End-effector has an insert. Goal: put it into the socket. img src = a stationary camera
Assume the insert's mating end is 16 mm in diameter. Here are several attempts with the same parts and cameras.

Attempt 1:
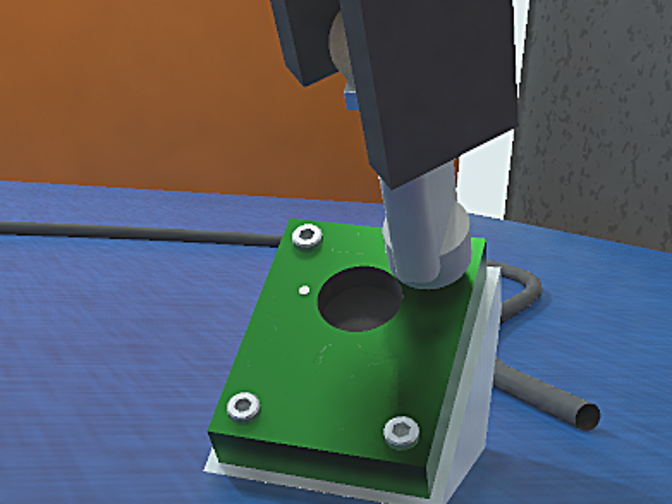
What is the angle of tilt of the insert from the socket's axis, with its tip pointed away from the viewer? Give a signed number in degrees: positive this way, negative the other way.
0.5
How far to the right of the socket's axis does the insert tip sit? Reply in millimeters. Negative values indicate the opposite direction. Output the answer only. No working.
14.3
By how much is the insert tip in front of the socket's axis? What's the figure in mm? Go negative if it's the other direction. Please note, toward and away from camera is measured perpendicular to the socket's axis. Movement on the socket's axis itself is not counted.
-4.9

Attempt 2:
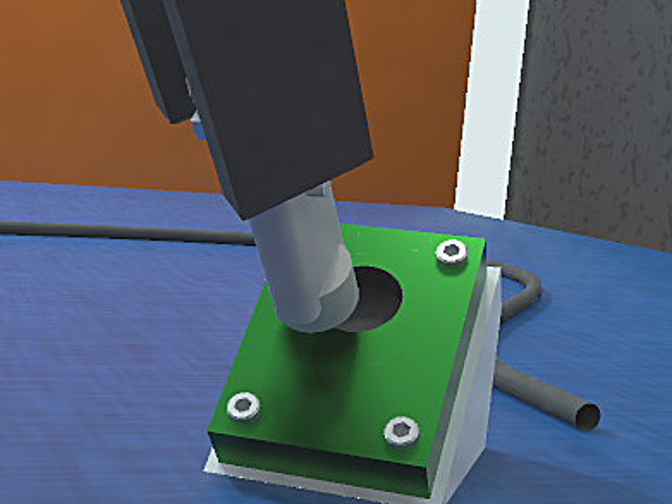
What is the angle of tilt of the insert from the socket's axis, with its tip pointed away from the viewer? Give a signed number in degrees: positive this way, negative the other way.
-4.2
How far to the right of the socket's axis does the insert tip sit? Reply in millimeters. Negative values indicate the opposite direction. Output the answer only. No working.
-8.0
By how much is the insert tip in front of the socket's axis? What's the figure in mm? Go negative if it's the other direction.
2.4

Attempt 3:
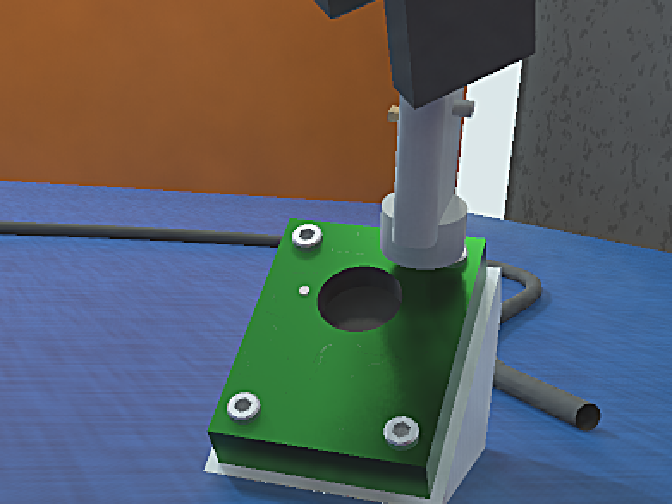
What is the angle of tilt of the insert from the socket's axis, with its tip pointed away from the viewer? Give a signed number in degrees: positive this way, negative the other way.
-18.9
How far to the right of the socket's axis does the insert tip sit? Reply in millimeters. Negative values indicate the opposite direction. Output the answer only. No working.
12.8
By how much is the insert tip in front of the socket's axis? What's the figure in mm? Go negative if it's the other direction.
-5.9

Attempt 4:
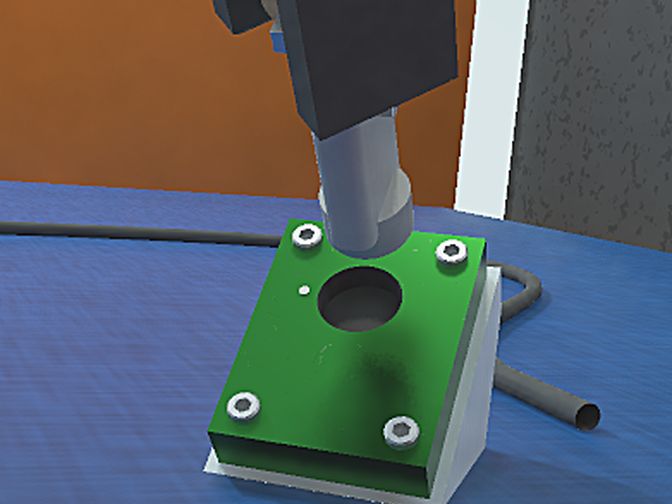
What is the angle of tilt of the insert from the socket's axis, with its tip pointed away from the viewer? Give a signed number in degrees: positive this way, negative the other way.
0.0
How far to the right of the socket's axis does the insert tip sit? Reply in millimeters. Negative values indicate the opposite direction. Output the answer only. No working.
3.8
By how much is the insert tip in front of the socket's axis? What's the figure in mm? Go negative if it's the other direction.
-1.2

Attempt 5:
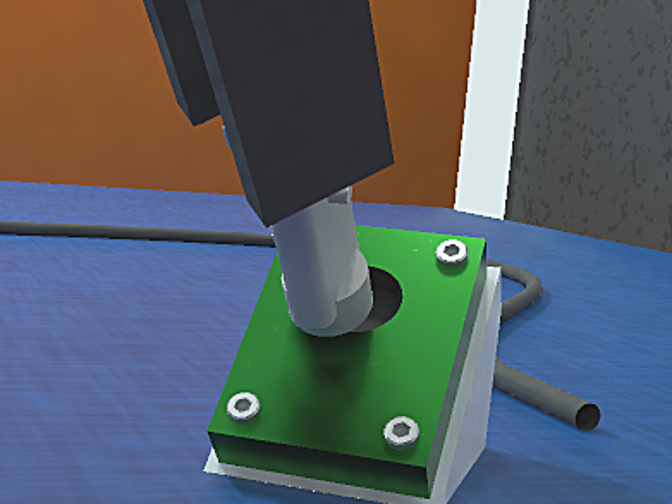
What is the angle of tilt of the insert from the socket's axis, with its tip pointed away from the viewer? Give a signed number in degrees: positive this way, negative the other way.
-3.4
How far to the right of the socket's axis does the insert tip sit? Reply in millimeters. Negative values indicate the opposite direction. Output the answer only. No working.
-5.6
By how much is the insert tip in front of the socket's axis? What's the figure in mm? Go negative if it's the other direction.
2.2

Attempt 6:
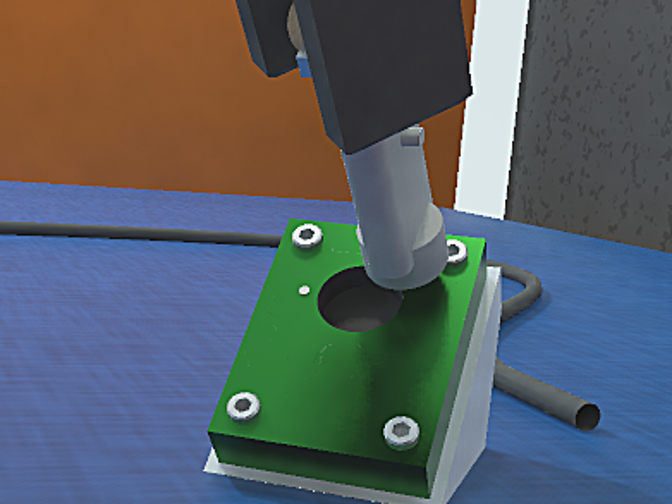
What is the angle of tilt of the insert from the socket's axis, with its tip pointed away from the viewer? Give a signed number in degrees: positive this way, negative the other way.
-7.9
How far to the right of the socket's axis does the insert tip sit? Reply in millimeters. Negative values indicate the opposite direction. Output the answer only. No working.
9.9
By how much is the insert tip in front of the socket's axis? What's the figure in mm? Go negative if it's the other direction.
-4.0

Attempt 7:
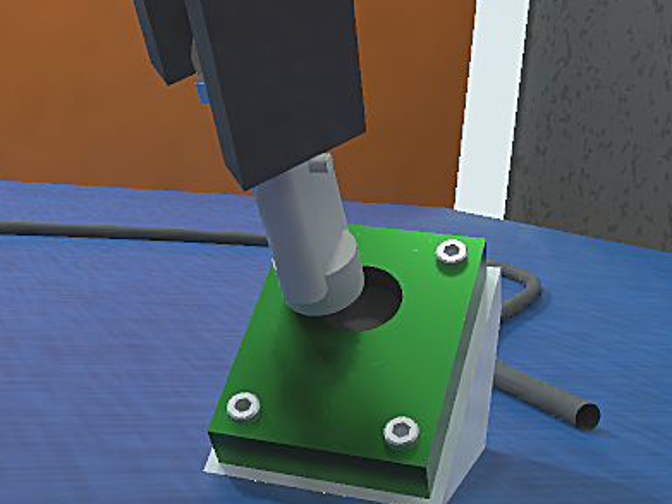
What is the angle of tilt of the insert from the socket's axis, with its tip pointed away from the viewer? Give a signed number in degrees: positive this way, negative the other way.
-10.2
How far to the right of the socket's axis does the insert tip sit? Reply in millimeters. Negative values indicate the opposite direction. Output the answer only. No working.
-6.3
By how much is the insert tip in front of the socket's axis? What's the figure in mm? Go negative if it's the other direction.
-2.5

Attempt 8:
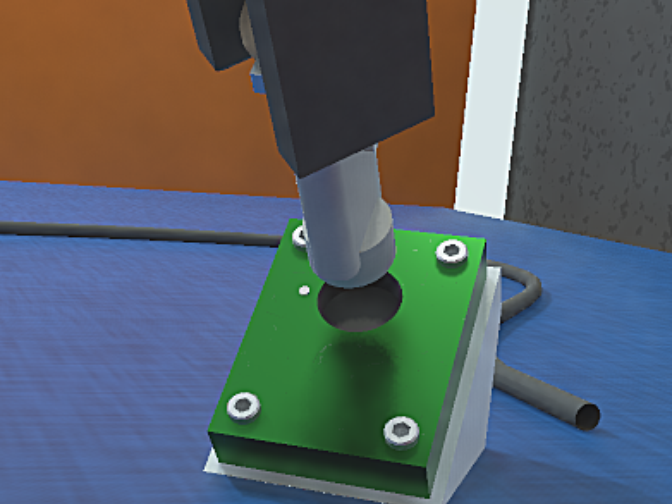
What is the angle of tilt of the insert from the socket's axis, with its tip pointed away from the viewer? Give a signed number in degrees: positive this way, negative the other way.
0.0
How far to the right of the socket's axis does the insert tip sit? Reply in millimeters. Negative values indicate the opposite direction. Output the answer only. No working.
0.0
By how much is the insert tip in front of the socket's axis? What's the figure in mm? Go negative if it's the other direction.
0.0
